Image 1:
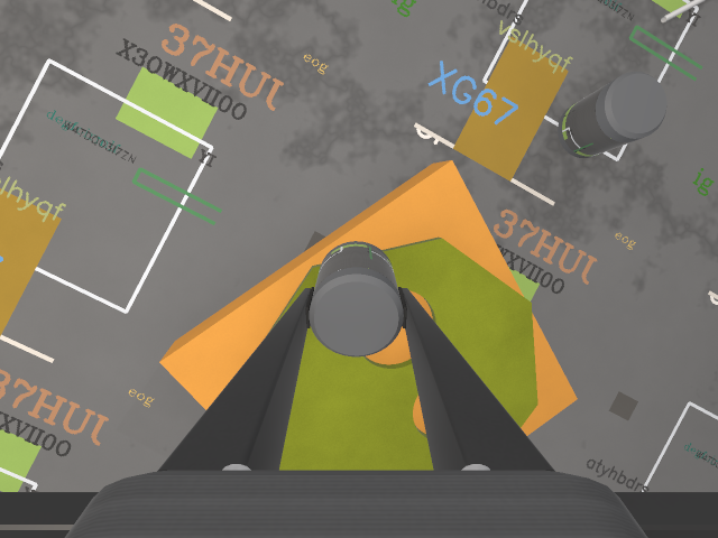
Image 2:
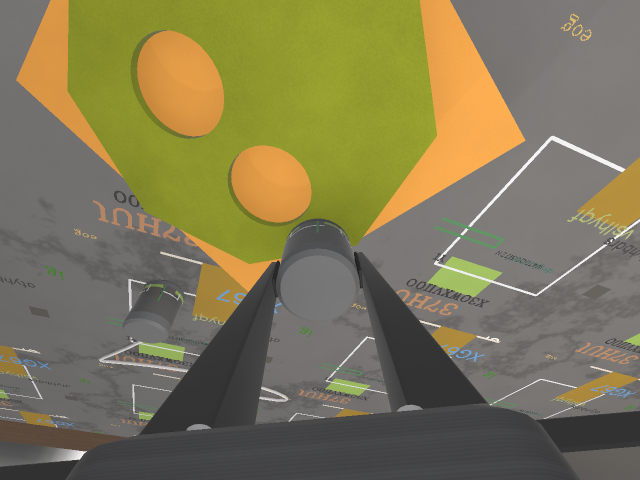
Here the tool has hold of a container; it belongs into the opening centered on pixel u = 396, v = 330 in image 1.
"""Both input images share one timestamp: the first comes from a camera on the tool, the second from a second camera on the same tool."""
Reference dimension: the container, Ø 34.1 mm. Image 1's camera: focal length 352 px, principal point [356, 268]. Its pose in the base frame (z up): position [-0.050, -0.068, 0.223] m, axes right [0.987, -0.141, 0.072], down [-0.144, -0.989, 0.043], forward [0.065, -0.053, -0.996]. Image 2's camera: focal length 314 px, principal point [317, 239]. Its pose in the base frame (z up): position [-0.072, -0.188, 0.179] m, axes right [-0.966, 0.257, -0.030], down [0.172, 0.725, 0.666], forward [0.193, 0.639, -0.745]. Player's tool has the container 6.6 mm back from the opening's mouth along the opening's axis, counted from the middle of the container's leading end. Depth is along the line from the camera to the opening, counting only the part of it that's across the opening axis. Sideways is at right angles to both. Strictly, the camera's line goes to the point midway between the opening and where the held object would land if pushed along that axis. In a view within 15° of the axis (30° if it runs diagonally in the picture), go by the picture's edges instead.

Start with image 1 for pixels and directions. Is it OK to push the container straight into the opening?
No. Swing the container's rear end 11° to the right and 9° toward the top of the picture, pivoting on its leading end. Shift the container 0.0222 m to the right and 0.0317 m toward the bottom of the picture. Then push it straight in.
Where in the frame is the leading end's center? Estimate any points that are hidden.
[356, 274]
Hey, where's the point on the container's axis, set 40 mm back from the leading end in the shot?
[356, 318]
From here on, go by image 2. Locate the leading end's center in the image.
[317, 248]
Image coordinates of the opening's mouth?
[269, 188]
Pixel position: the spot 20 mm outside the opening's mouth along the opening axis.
[255, 206]
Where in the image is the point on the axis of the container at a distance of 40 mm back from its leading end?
[317, 287]
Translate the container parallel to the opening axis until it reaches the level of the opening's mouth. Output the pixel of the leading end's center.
[319, 241]
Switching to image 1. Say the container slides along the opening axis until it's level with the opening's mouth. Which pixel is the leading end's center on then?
[353, 271]
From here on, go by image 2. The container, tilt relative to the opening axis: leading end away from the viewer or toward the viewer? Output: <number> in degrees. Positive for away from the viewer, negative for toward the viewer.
14
